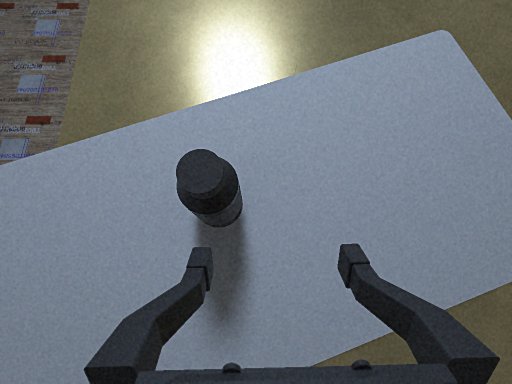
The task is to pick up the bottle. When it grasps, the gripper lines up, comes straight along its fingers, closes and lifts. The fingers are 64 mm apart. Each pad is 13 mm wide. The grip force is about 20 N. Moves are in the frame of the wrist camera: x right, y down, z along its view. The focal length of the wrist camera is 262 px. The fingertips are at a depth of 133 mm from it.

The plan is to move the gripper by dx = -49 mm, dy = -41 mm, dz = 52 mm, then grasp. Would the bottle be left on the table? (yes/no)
no

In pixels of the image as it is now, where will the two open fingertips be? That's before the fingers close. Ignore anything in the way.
(155, 181) and (246, 179)

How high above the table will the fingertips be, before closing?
56 mm

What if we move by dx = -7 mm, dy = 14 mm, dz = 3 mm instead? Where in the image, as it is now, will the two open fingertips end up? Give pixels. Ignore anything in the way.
(200, 285) and (322, 282)

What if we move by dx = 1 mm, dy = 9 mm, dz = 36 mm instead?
(223, 259) and (321, 256)

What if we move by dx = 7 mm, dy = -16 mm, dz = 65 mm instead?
(236, 216) and (320, 214)

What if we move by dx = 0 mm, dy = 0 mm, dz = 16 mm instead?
(217, 252) and (329, 250)

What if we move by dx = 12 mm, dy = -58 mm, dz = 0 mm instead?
(236, 145) and (362, 142)

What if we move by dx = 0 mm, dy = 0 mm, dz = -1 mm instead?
(212, 259) and (338, 256)

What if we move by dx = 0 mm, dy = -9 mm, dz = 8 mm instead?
(215, 239) and (333, 237)

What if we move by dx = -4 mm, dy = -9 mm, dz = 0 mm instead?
(204, 241) and (330, 238)
